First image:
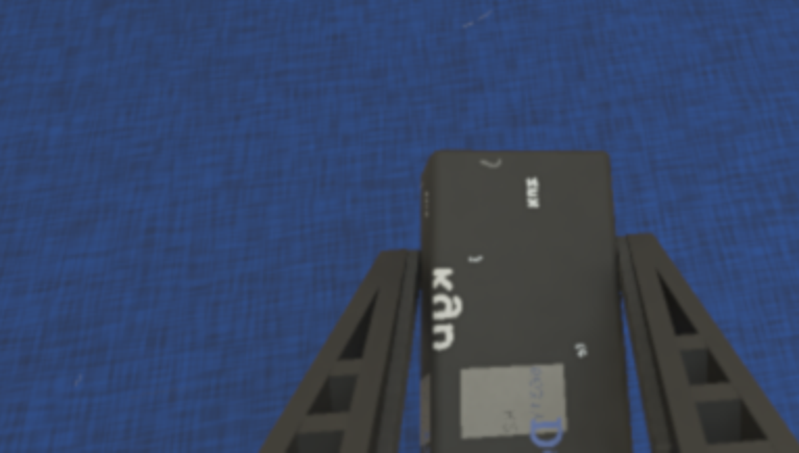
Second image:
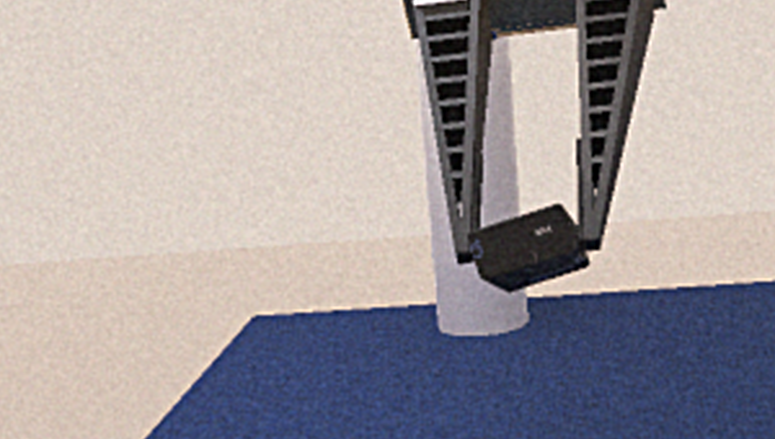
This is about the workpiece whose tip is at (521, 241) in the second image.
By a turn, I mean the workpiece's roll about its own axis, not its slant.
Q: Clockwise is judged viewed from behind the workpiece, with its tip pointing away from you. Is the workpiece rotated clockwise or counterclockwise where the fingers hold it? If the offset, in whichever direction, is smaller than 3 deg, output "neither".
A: Clockwise
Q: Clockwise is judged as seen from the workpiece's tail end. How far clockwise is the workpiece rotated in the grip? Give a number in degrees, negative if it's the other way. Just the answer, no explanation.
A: 12
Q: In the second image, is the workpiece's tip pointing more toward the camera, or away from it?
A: Toward
